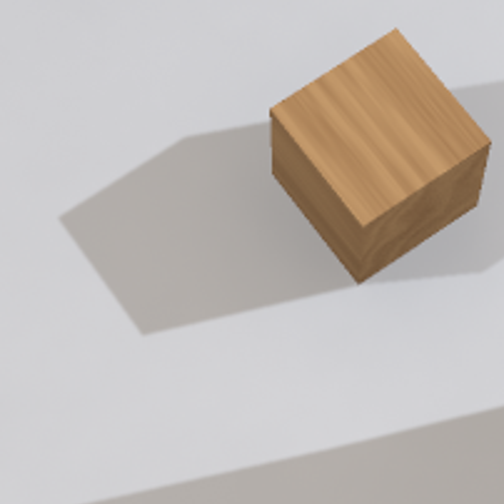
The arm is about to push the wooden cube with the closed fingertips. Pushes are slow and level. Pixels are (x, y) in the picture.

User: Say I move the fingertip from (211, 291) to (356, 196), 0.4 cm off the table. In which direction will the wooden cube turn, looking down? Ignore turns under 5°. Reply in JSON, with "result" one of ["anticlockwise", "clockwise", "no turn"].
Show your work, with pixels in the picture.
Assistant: In the picture, it goes mostly right.
The center of mass is at (377, 158). Projected to the push's height, it's at (374, 184).
The push's line passes through the center of mass.
Pushing right, through the center of mass, slides it with almost no turn.
Answer: {"result": "no turn"}
